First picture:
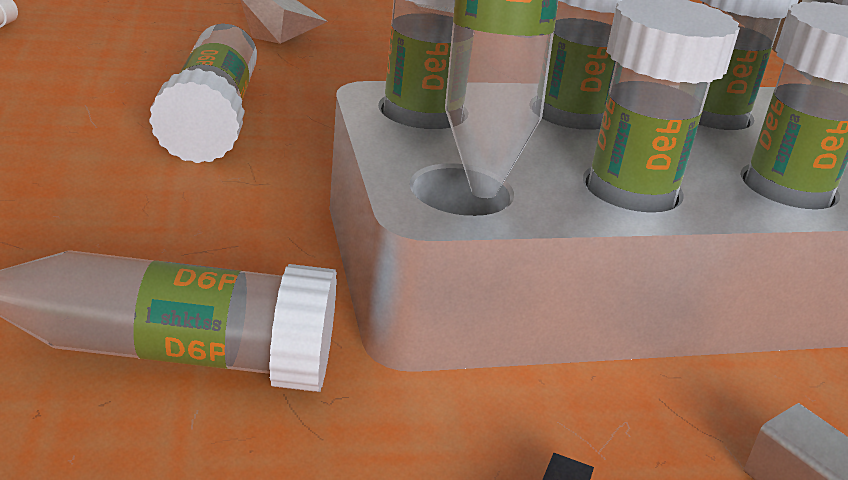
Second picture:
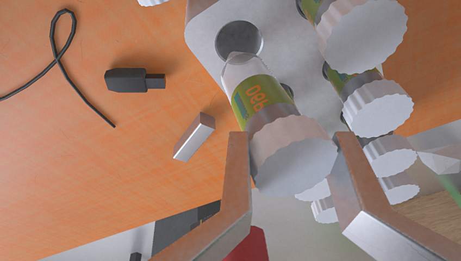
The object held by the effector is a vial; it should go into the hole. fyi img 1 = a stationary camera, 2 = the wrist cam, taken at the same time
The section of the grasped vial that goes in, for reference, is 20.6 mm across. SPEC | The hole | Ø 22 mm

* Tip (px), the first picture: [483, 194]
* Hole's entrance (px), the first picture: [462, 188]
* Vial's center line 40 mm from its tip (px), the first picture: [505, 8]
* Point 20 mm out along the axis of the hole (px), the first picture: [474, 106]
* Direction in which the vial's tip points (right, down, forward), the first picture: [-0.08, 0.92, 0.38]
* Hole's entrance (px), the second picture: [239, 43]
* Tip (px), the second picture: [233, 56]
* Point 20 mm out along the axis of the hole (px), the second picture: [244, 66]
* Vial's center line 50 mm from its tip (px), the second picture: [268, 118]
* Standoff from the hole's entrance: 0.002 m
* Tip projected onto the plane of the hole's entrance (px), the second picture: [233, 54]
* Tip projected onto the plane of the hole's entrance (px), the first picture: [482, 200]
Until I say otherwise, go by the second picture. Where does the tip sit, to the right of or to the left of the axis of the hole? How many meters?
Left, 0.004 m
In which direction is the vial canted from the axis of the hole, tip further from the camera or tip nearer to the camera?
Further
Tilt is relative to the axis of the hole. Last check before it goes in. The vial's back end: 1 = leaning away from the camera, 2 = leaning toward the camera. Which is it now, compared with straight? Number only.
2
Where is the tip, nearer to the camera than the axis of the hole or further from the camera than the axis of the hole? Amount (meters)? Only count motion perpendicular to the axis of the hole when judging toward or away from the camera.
Further, 0.005 m
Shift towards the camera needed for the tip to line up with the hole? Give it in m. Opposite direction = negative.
0.005
